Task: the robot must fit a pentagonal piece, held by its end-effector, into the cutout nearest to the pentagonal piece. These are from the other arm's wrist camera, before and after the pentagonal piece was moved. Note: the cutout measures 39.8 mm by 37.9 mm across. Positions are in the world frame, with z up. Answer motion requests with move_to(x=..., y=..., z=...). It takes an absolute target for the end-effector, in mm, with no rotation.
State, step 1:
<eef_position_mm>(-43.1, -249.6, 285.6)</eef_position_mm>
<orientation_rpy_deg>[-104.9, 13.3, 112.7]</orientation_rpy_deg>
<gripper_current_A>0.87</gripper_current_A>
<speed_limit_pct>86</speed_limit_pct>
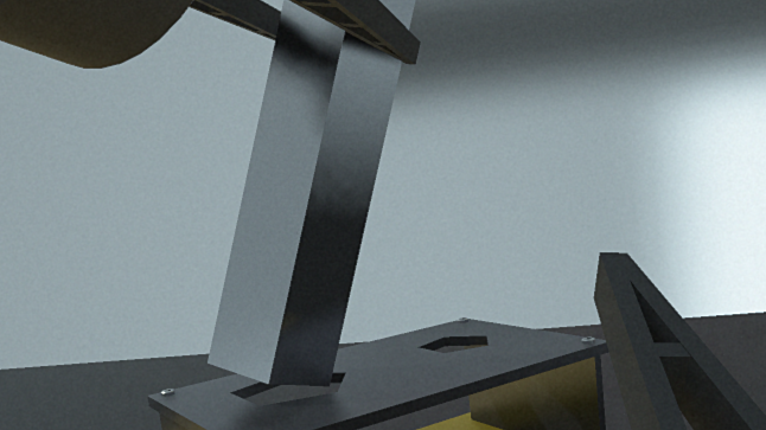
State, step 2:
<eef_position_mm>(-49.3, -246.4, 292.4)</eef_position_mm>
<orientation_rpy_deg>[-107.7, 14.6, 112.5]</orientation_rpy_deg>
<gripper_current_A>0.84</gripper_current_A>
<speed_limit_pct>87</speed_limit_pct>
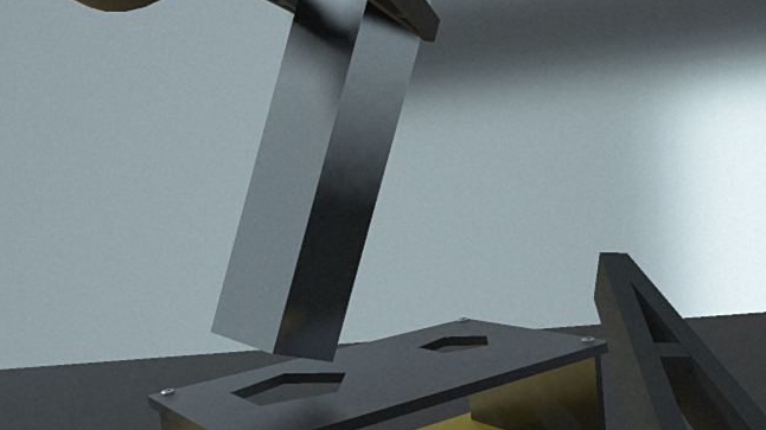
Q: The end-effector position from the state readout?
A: (-49.3, -246.4, 292.4)

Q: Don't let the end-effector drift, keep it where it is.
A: move_to(x=-49.3, y=-246.4, z=292.4)

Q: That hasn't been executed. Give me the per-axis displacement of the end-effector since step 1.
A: (-6.2, 3.2, 6.8)
